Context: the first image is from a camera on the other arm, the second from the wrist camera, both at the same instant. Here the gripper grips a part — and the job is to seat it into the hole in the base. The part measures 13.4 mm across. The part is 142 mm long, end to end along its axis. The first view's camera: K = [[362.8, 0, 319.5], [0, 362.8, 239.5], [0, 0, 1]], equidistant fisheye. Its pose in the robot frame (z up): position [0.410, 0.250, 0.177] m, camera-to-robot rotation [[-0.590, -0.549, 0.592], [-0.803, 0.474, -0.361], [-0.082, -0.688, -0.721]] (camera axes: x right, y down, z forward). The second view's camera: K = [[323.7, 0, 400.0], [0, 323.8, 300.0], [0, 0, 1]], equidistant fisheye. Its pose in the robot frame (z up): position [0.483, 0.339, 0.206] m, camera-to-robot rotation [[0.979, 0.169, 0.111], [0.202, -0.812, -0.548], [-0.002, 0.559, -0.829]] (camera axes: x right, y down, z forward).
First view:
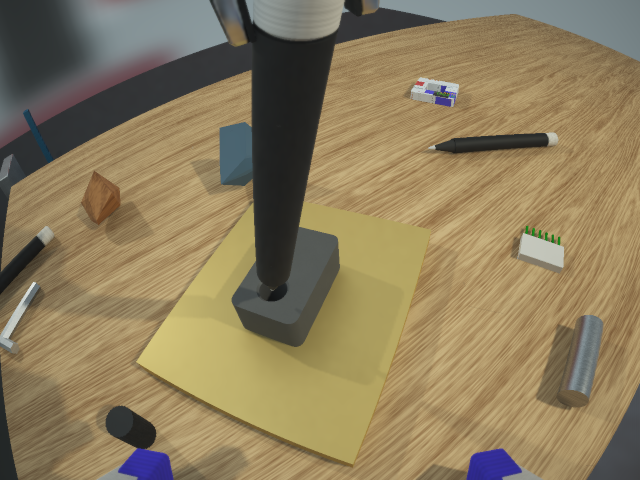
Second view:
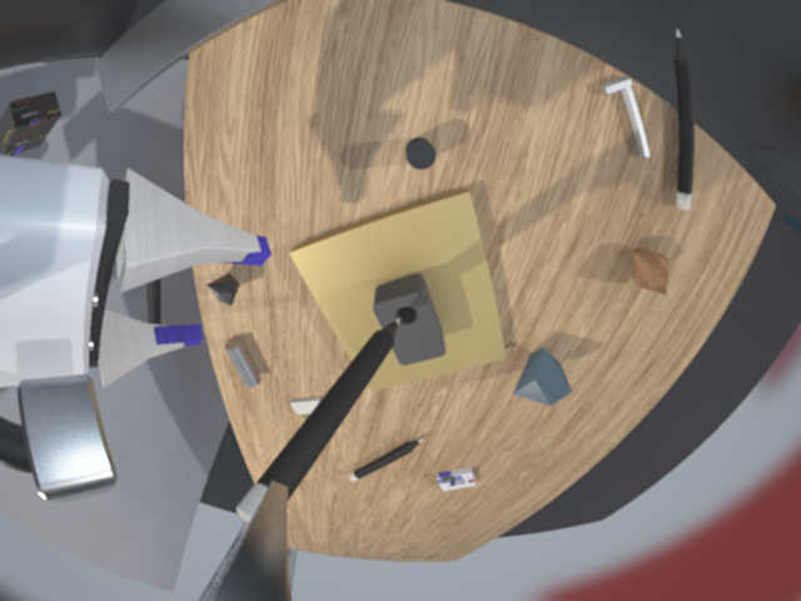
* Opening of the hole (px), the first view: [272, 288]
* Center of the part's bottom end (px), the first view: [272, 289]
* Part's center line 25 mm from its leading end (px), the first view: [273, 269]
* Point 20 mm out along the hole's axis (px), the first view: [264, 261]
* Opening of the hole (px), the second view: [406, 316]
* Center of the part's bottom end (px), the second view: [398, 318]
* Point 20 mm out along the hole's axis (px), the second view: [407, 336]
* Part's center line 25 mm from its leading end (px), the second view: [382, 341]
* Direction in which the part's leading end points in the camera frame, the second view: [0.36, -0.46, 0.81]
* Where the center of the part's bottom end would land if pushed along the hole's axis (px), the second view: [398, 312]
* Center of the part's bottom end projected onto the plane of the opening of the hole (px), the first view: [275, 298]
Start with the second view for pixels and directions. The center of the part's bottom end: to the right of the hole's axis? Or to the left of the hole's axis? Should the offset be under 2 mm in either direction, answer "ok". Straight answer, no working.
Left
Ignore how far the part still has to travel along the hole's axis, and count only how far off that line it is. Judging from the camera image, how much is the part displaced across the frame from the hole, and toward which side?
5.0 mm toward the left
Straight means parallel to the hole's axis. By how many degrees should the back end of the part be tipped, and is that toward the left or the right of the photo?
21°, toward the right.
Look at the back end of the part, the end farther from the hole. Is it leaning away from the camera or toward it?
Toward it
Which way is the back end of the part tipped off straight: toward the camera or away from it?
The back end is tipped toward the camera.
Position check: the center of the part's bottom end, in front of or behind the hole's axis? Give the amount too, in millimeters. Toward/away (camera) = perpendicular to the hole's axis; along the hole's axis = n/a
3.3 mm in front
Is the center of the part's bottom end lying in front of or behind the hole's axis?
In front
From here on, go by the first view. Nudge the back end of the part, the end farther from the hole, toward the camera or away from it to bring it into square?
Away from it
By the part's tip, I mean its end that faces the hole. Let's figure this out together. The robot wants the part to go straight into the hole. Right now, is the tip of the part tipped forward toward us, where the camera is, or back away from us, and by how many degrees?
Back away from us, 20 degrees.
